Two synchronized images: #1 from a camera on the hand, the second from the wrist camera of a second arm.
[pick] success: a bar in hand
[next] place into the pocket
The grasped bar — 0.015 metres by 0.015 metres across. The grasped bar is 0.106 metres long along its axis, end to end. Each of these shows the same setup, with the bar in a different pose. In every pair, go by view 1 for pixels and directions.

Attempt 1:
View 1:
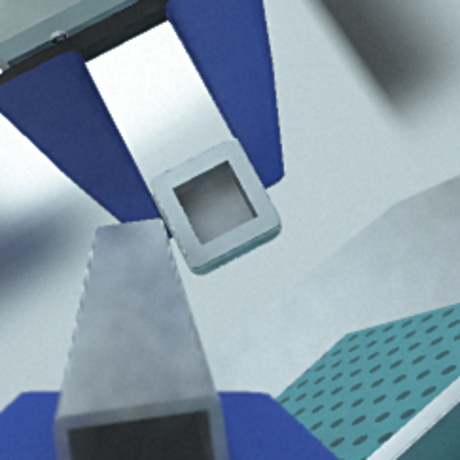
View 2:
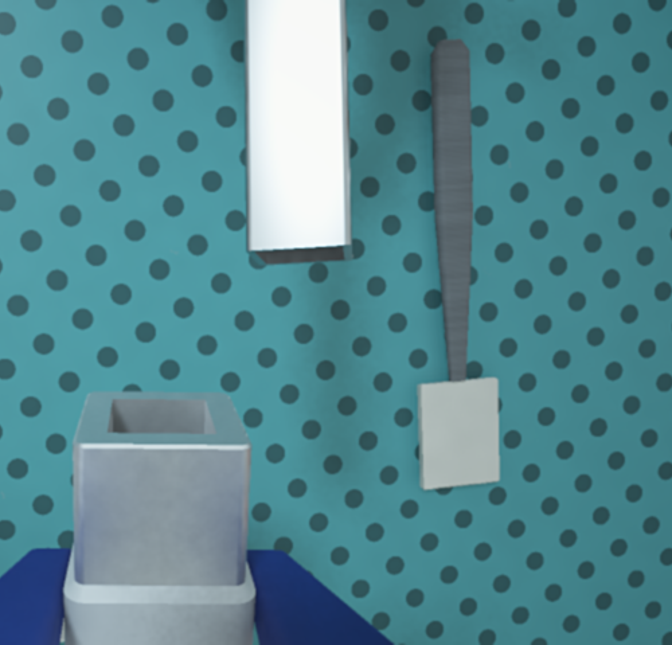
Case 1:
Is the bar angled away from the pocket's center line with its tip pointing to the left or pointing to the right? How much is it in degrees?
7° left
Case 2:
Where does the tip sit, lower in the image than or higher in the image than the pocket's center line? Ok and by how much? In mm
14 mm lower
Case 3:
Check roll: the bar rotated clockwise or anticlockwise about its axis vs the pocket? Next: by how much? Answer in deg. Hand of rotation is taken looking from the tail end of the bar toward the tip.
20° clockwise
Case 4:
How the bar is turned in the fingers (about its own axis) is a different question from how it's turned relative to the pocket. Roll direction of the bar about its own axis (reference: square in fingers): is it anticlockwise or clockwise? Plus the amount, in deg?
8° anticlockwise
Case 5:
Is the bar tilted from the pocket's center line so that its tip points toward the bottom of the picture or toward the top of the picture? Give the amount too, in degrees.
12° up

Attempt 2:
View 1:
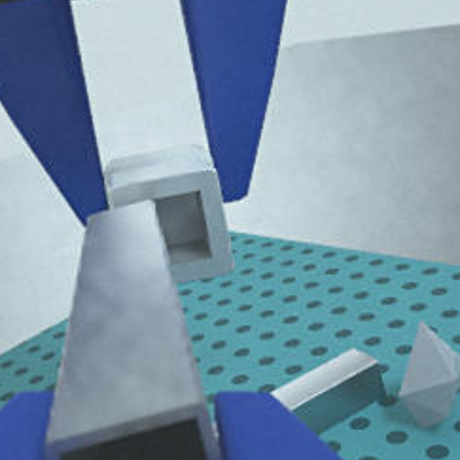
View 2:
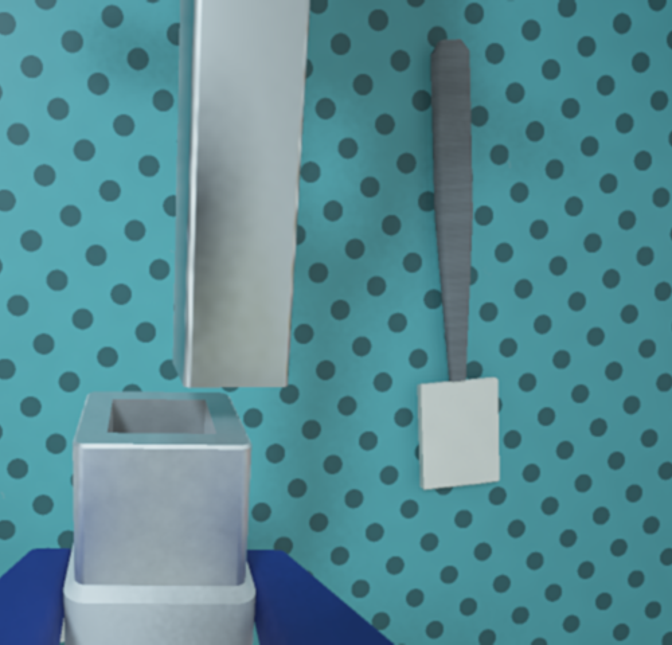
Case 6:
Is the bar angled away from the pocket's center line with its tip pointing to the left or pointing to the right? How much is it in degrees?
0°
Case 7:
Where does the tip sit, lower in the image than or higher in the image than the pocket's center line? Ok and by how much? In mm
1 mm lower
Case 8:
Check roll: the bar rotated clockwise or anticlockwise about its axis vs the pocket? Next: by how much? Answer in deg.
4° anticlockwise
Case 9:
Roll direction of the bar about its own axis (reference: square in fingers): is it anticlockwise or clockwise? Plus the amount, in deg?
15° anticlockwise
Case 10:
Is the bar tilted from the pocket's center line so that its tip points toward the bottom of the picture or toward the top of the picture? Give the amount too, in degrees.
0°
